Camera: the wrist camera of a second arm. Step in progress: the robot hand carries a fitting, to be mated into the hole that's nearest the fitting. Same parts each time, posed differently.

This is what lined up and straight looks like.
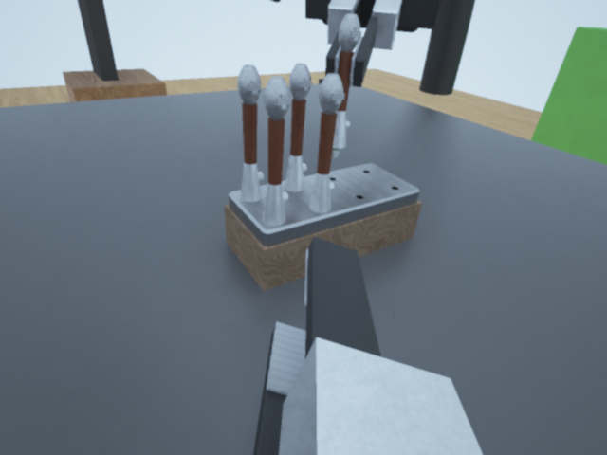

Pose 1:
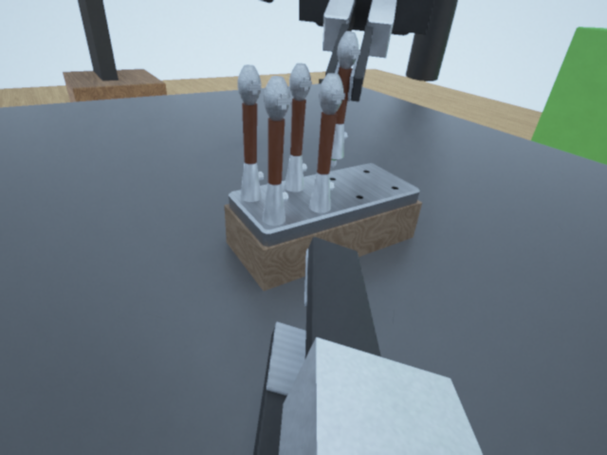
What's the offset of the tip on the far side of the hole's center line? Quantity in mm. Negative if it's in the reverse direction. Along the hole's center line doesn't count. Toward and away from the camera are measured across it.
3.9
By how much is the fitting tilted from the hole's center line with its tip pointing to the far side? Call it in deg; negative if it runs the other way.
3
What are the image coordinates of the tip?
[332, 166]

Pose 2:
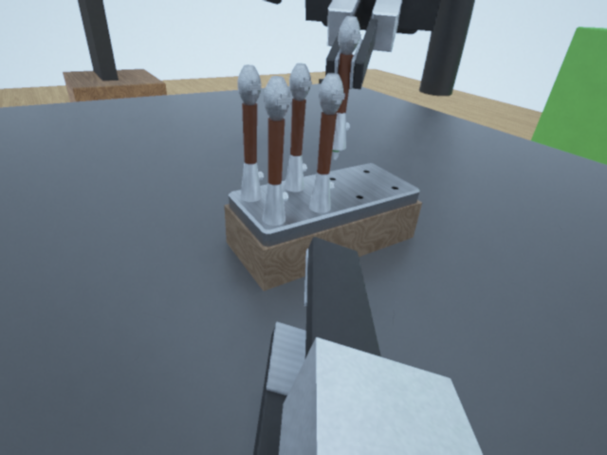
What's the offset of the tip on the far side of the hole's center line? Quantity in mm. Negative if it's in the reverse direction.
-0.1
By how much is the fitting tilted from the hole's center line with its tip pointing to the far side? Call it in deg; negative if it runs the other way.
0
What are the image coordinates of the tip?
[334, 159]

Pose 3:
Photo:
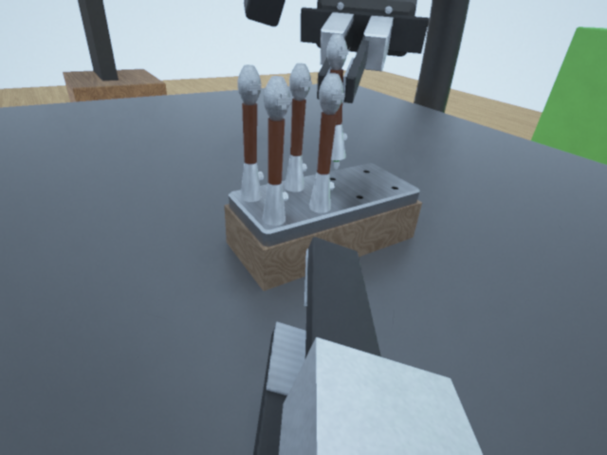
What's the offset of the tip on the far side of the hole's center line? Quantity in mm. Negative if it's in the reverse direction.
5.3
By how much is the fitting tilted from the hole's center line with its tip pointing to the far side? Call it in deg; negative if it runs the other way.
0
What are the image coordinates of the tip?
[336, 168]

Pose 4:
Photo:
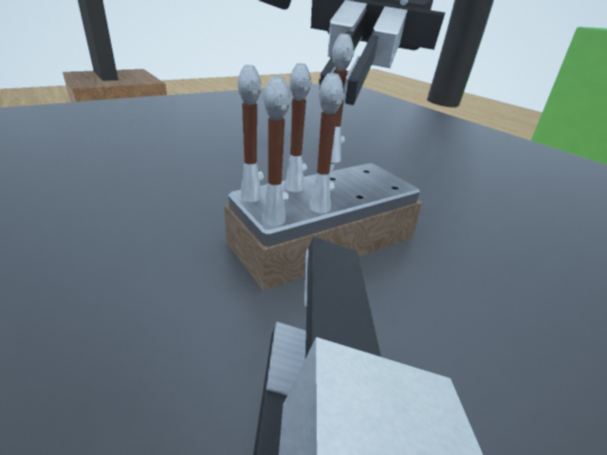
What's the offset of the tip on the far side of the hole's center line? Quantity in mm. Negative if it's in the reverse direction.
0.3
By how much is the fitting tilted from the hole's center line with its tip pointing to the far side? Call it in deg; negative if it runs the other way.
0
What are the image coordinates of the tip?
[330, 170]

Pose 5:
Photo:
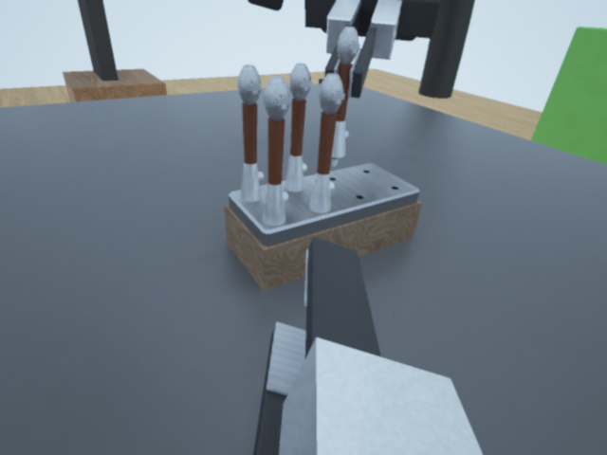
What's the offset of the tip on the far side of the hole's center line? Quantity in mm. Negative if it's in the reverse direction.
-0.1
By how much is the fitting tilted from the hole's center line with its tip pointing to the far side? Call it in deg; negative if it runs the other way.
0
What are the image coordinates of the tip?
[333, 166]

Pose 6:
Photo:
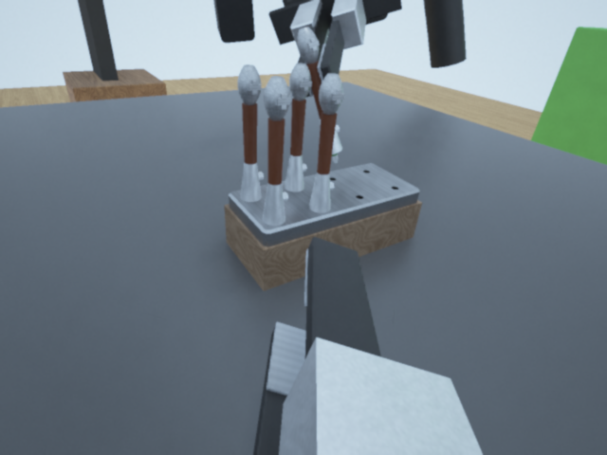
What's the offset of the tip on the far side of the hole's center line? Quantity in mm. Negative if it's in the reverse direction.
0.8
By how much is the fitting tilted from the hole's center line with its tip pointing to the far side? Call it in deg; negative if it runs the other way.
-1
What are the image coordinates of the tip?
[335, 162]

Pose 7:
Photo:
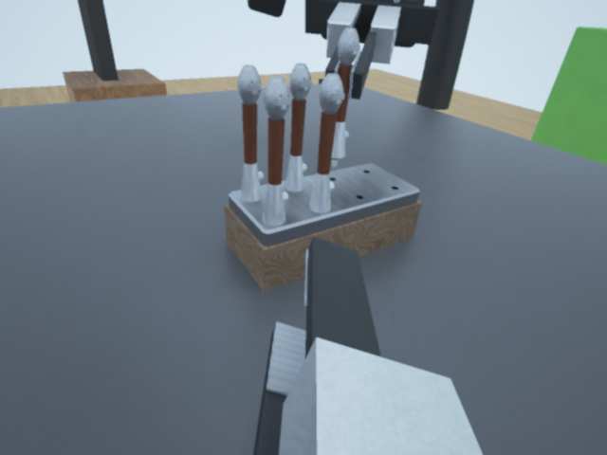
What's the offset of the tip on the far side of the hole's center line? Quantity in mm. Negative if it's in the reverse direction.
0.0
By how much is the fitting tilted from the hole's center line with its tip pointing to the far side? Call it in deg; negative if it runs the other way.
0
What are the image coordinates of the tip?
[333, 166]
